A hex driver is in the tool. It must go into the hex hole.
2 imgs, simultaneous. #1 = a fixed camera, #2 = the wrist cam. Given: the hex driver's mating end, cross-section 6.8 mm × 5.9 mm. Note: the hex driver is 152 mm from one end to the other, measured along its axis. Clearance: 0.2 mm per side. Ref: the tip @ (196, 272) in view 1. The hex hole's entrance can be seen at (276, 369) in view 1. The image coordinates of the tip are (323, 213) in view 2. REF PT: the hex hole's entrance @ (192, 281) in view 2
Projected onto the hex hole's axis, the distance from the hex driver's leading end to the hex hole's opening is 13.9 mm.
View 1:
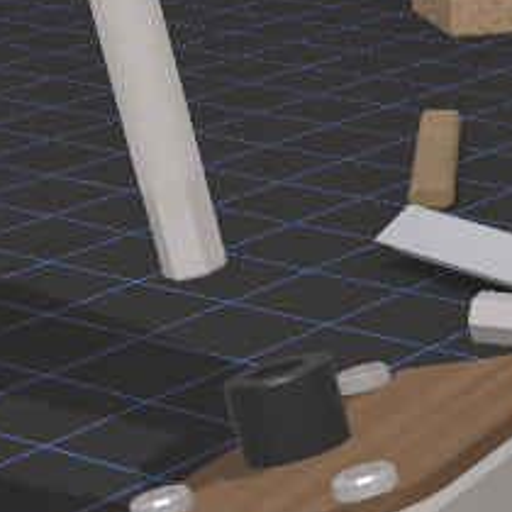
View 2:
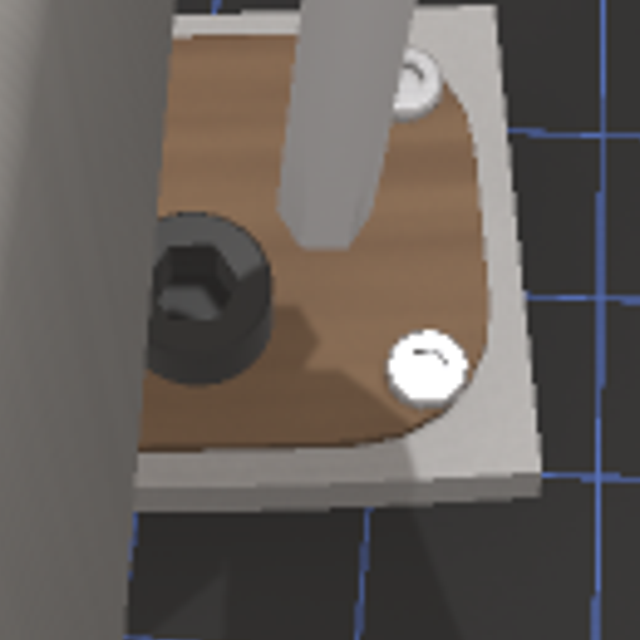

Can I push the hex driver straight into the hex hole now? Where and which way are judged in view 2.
Not yet. Tilt the hex driver's back end 3° left and 3° toward the camera, pivoting on its tip. Roll it 4° counterclockwise, as seen from its back end. Move the hex driver 9.8 mm left and 0.7 mm toward the camera. Then slide it straight in.
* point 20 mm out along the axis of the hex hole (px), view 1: (228, 193)
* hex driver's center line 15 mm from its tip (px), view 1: (160, 134)
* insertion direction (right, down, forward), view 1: [0.24, 0.96, 0.12]
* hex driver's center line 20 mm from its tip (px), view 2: (342, 99)
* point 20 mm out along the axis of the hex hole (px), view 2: (183, 196)
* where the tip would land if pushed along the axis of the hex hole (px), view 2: (321, 271)
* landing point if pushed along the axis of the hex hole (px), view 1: (231, 397)
